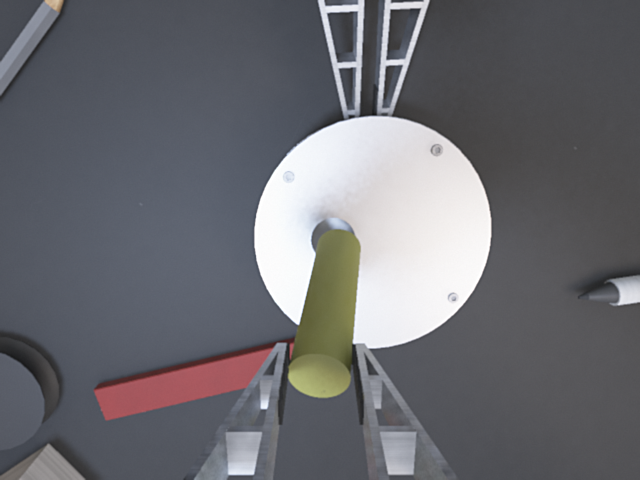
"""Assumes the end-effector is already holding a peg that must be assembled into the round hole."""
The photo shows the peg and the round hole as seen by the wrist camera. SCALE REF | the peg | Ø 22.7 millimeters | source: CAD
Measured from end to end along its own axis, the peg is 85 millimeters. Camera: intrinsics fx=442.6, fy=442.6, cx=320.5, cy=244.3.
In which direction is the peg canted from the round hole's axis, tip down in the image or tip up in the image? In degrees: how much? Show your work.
Tip at (339, 247)
50 mm back along its center line: (329, 311)
If it were straight, that would be at (349, 277)
The difference has a component of 36.3 px down in the image
At about 2.26 px/mm, that's 36.3 / 2.26 = 16.1 mm
Its back end leans asin(16.1 / 50) = 19° that way, so its tip points up in the image
Final answer: 19 degrees up
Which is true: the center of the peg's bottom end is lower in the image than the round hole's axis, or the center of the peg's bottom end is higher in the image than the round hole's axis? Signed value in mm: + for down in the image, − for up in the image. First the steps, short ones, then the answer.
Tip at (339, 247), round hole at (333, 240)
Gap along the axis ≈ 12.3 mm
Pushed straight in, it lands at (337, 242)
Its miss has a component of 2.2 px down in the image
Scale that way ≈ 1.78 px/mm
Offset = 2.2 / 1.78 = 1.2 mm
Final answer: +1.2
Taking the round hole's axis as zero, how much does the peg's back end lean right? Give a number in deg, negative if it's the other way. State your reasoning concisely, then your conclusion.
Tip at (339, 247)
50 mm back along its center line: (329, 311)
If it were straight, that would be at (349, 277)
The difference has a component of 19.0 px left
At about 2.39 px/mm, that's 19.0 / 2.39 = 7.9 mm
Its back end leans asin(7.9 / 50) = 9° that way, so its tip points right
Final answer: -9
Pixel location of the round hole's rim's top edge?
(333, 217)
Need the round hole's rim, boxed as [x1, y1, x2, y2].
[310, 217, 355, 261]
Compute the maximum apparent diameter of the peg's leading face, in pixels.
44
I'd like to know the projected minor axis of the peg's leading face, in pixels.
36
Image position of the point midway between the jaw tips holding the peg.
(321, 352)
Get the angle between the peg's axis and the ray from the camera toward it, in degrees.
33
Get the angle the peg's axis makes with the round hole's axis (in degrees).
21
